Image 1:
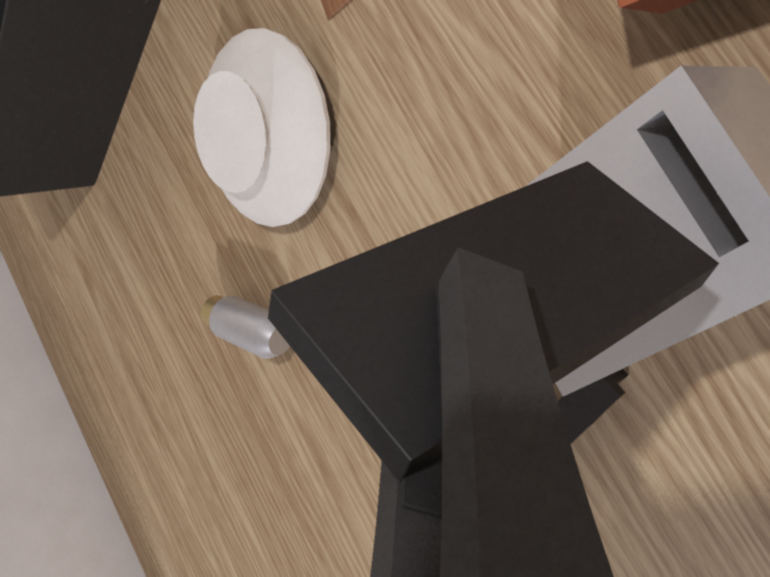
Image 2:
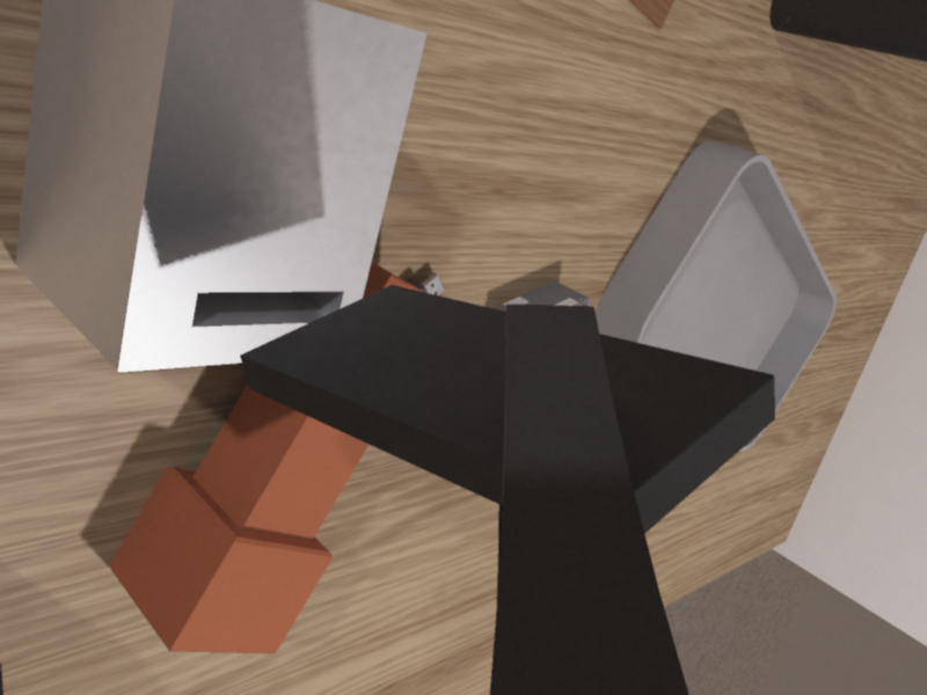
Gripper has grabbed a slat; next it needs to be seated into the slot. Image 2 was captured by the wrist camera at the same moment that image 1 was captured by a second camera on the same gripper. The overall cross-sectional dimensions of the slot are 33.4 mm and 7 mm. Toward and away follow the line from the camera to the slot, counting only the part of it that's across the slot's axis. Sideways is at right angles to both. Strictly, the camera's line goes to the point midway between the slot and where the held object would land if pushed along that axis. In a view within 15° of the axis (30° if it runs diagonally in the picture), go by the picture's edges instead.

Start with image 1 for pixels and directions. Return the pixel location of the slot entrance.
(690,183)
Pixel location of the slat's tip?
(643,221)
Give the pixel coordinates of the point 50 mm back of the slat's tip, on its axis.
(464,313)
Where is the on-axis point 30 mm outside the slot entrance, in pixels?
(631,201)
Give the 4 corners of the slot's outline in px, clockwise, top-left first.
(636,129), (662,109), (749,241), (719,257)
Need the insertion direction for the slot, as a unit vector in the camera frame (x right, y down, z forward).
[0.67, -0.21, 0.71]
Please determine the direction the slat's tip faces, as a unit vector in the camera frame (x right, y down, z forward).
[0.77, -0.35, 0.54]
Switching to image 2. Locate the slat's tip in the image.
(324,333)
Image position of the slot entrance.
(272,308)
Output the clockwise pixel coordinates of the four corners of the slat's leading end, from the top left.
(238,354), (391,284), (398,315), (249,389)
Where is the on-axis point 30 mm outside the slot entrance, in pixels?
(363,374)
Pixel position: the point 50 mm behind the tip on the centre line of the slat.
(532,403)
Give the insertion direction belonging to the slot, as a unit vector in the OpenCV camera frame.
[-0.67, -0.42, 0.62]
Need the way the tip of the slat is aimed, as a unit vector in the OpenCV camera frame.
[-0.68, -0.20, 0.70]
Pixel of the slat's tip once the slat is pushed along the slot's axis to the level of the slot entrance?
(261,289)
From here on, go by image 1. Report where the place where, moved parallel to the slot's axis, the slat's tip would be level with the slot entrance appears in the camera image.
(683,206)
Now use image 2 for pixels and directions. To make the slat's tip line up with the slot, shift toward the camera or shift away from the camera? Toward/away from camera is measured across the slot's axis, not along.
Away
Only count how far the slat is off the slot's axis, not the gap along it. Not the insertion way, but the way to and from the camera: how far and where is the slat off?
5.0 mm too close to the camera
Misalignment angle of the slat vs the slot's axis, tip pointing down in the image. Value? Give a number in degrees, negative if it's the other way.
10
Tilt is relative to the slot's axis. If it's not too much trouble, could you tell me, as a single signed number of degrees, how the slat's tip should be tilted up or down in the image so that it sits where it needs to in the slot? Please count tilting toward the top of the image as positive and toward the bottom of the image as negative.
+10°
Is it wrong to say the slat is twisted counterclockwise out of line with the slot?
No
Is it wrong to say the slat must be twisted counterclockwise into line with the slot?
Yes
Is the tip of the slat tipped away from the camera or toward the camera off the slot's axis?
Away
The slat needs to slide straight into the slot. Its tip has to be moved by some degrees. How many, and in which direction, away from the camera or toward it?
9 degrees, toward the camera.
